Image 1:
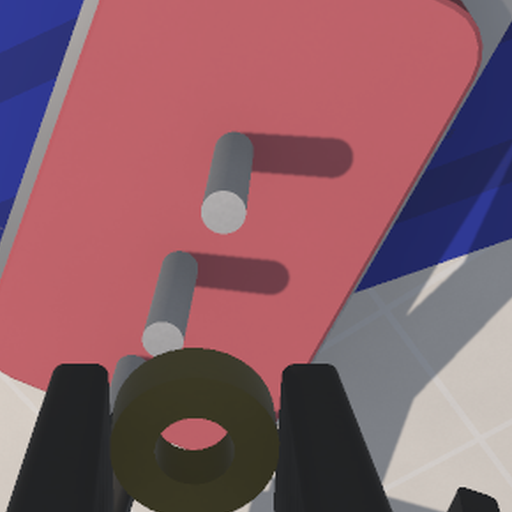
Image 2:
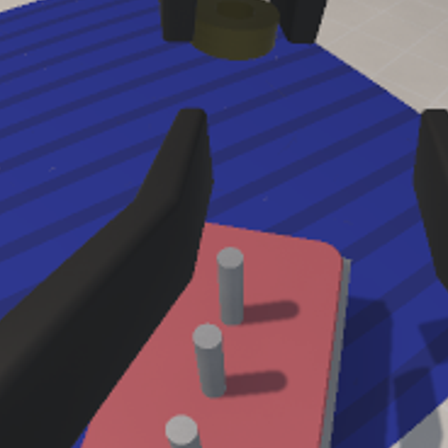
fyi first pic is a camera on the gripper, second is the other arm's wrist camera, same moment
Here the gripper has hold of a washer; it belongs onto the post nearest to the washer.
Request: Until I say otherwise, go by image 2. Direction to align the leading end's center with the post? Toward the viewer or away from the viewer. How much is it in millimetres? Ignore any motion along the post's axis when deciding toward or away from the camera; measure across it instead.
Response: toward, 2.4 mm
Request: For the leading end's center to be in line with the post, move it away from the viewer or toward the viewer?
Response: toward
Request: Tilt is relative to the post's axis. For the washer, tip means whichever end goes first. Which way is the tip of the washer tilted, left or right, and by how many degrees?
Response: Left, 6 degrees
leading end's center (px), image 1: [193, 418]
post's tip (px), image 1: [223, 212]
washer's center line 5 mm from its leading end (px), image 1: [194, 443]
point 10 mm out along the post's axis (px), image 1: [219, 236]
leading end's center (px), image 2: [231, 39]
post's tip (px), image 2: [230, 257]
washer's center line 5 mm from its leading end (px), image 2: [234, 16]
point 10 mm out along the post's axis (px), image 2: [229, 233]
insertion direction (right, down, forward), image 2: [-0.08, 0.75, 0.66]
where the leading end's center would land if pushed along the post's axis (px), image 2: [231, 250]
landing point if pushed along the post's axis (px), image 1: [229, 199]
